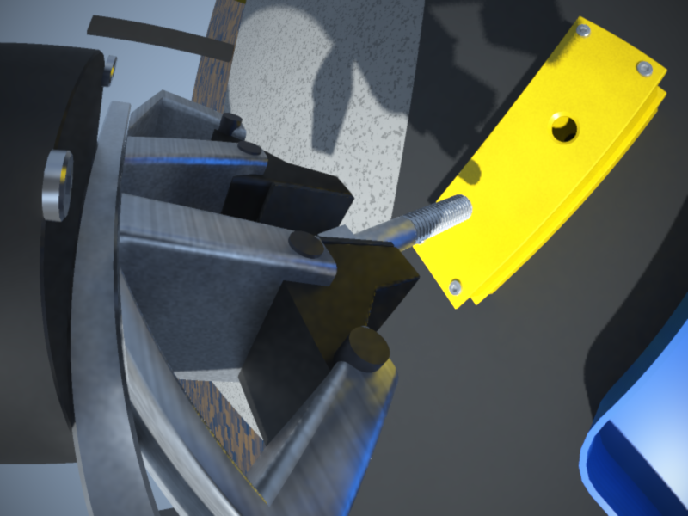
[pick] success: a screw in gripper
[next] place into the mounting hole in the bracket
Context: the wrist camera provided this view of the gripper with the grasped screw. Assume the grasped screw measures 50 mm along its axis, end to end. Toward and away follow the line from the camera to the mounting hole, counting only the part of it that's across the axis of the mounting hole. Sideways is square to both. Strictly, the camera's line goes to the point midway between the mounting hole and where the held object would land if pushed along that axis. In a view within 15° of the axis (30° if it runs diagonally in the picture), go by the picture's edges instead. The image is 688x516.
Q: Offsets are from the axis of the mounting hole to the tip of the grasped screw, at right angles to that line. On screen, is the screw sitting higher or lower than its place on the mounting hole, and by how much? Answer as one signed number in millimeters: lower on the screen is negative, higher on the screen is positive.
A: -39.0 mm
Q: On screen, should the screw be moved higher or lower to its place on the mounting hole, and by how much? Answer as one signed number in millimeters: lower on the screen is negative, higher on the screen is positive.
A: +39.0 mm
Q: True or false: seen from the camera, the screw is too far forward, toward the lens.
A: False
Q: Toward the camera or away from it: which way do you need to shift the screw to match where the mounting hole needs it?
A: Toward
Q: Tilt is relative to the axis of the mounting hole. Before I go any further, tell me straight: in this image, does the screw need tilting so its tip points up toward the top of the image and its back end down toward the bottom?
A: No
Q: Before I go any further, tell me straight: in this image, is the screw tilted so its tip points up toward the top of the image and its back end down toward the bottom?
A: Yes
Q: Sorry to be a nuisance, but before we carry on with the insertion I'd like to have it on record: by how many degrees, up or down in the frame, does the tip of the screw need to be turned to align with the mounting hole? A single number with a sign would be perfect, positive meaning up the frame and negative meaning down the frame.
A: -19°
